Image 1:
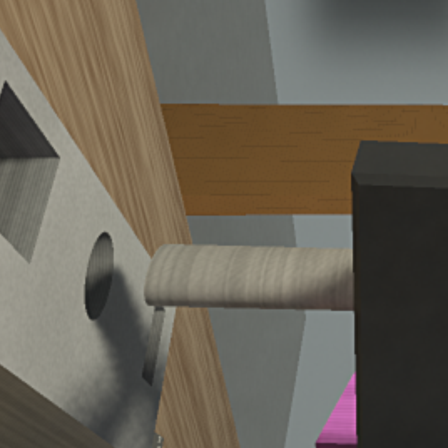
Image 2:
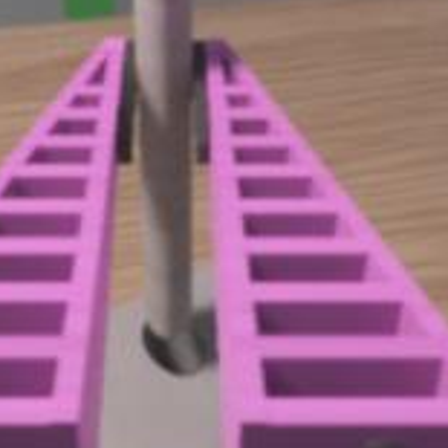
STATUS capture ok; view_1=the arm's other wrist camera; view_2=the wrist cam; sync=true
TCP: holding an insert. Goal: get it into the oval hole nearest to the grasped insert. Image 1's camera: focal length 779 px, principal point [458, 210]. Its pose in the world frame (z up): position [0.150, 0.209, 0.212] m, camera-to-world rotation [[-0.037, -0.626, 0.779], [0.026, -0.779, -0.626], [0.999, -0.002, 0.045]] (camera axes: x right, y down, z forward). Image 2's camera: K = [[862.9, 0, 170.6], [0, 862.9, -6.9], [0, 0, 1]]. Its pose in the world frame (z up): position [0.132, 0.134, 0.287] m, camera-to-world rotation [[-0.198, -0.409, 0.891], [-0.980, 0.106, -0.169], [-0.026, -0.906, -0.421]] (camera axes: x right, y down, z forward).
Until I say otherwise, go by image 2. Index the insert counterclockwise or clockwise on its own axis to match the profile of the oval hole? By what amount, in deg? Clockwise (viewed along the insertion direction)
counterclockwise, 32 degrees
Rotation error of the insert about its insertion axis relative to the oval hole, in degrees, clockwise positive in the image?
+32
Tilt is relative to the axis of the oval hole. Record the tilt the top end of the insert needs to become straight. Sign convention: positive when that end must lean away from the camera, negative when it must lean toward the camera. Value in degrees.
2°
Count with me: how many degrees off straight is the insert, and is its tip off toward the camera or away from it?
2 degrees, away from the camera.
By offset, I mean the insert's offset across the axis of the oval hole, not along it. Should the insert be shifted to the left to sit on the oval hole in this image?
No
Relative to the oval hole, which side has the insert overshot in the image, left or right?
Left
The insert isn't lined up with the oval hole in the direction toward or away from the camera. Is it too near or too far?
Too near
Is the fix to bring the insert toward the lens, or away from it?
Away from the lens, 1 mm.
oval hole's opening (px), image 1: [99, 275]
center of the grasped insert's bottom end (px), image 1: [159, 274]
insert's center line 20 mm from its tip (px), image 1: [272, 277]
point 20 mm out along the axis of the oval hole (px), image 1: [213, 274]
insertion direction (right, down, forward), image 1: [-1.00, 0.00, -0.05]
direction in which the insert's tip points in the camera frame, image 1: [-1.00, -0.03, -0.02]
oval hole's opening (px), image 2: [173, 344]
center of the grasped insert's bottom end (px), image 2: [169, 306]
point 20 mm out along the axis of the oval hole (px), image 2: [170, 265]
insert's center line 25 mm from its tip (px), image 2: [167, 202]
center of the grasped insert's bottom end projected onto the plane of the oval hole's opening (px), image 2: [170, 348]
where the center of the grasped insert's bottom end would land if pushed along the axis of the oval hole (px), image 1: [97, 274]
